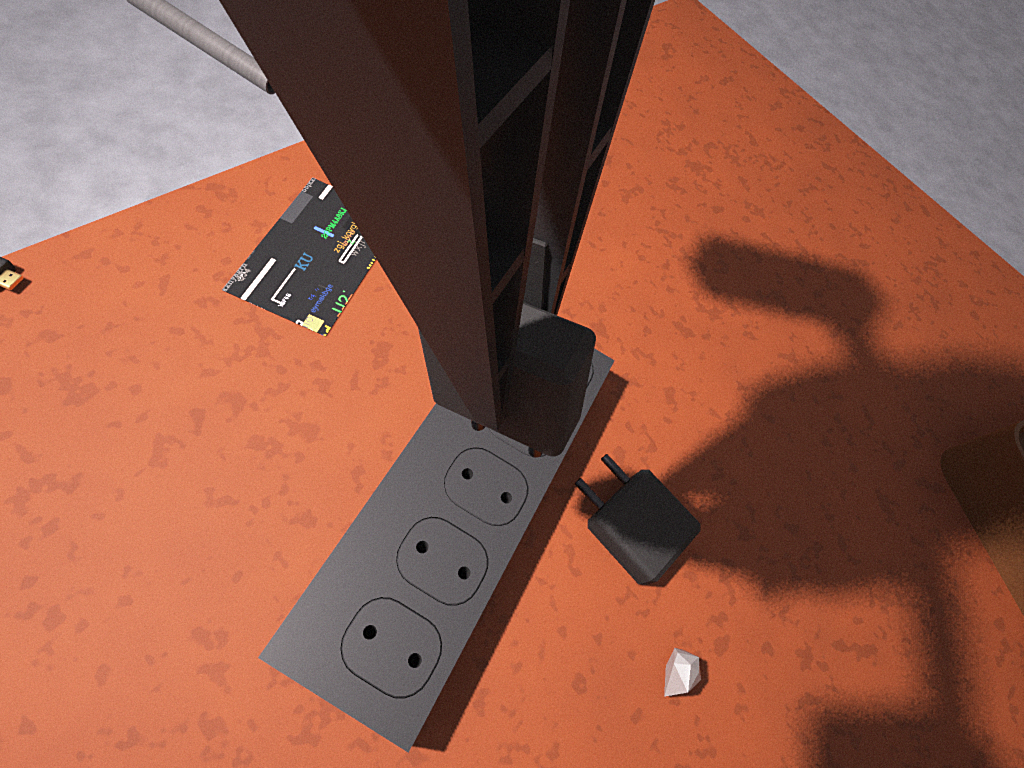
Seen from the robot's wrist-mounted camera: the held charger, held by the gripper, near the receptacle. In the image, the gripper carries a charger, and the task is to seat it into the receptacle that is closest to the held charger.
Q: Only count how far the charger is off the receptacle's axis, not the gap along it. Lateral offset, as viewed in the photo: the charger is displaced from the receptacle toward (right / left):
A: Left

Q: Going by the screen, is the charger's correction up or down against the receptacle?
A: The correction is up on the screen.

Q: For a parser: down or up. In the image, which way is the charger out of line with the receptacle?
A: down

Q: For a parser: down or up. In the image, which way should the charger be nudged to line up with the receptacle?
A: up

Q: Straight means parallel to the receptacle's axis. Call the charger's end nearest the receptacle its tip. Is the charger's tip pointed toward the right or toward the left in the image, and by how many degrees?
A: Toward the right, 13°

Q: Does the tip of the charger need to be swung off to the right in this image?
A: No.

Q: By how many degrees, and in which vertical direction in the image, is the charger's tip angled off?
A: 7° down

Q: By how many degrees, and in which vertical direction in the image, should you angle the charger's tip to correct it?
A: 7° up
